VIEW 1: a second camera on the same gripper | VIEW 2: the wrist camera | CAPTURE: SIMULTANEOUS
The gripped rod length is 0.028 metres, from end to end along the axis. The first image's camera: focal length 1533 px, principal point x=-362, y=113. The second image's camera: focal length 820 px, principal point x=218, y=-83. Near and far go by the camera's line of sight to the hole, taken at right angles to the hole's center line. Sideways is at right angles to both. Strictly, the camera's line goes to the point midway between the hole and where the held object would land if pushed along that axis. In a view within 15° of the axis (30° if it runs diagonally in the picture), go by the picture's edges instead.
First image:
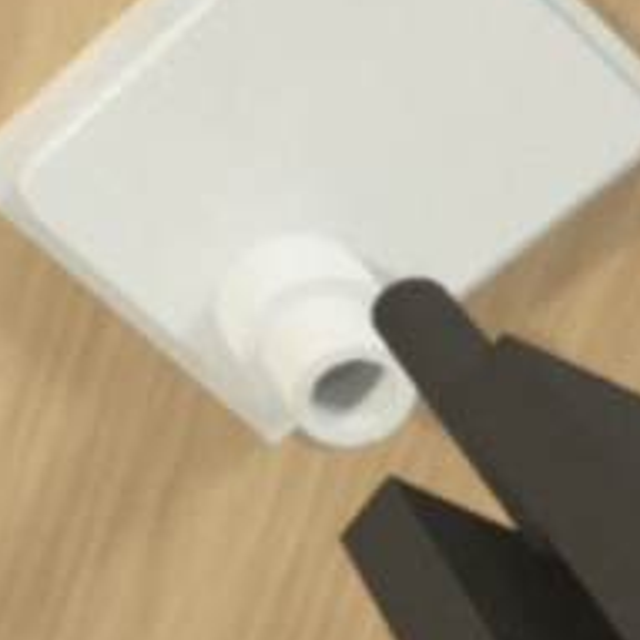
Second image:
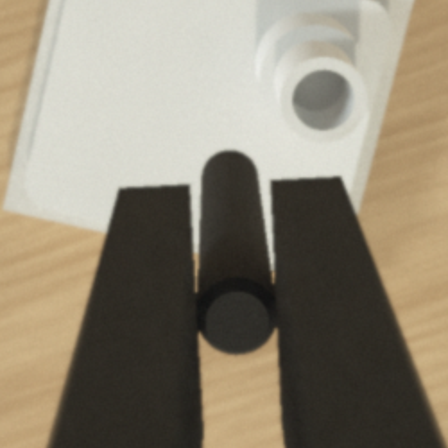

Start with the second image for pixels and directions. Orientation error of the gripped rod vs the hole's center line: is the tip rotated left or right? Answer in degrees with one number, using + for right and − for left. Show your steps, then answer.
Tip at x=229, y=174
20 mm back along its center line: x=234, y=266
If it were straight, that would be at x=234, y=266
The difference has a component of 0.0 px right
At about 11.47 px/mm, that's 0.0 / 11.47 = 0.0 mm
Its rear end leans asin(0.0 / 20) = 0° that way
Answer: 0
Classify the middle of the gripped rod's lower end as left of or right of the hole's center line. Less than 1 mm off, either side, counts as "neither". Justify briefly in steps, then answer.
Tip at x=229, y=174, hole at x=323, y=100
Gap along the axis ≈ 6.8 mm
Pushed straight in, it lands at x=228, y=151
Its miss has a component of 104.1 px left
Scale that way ≈ 8.37 px/mm
Offset = 104.1 / 8.37 = 12.4 mm
Answer: Left
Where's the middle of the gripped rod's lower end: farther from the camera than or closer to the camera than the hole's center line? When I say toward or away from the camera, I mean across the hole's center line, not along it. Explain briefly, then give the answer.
The second image: tip at x=229, y=174, hole at x=323, y=100
The first image: tip at x=407, y=306, hole at x=353, y=395
Let g be the gap along the axis, d the offset away from the second image's camera, and s the offset to the right in the second image
s ≈ -12.4 mm
In the second image it looks 3.4 mm out along the axis: 0.33 g + 0.93 d + 0.18 s = 3.4
In the first image it looks -4.2 mm out along the axis: 0.62 g - 0.61 d + 0.5 s = -4.2
Solving: g = 6.8 mm, d = 3.6 mm
Answer: Farther
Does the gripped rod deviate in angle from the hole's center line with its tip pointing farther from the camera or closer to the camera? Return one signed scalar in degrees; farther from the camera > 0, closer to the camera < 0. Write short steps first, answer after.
Tip at x=229, y=174
20 mm back along its center line: x=234, y=266
If it were straight, that would be at x=234, y=266
The difference has a component of 0.0 px farther from the camera
At about 11.03 px/mm, that's 0.0 / 11.03 = 0.0 mm
Its rear end leans asin(0.0 / 20) = 0° that way
Answer: 0
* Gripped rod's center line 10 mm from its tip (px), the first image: x=460, y=373
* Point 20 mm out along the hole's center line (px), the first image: x=448, y=542
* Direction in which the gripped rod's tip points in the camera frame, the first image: [0.07, -0.39, 0.92]
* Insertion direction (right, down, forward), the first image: [0.07, -0.39, 0.92]
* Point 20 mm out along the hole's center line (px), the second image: x=351, y=165
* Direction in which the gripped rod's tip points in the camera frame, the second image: [-0.01, -0.09, 1.00]
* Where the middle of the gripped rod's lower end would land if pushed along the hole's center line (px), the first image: x=375, y=265
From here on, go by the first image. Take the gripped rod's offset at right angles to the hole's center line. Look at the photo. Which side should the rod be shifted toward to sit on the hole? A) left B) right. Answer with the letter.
A
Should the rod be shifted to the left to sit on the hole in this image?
Yes
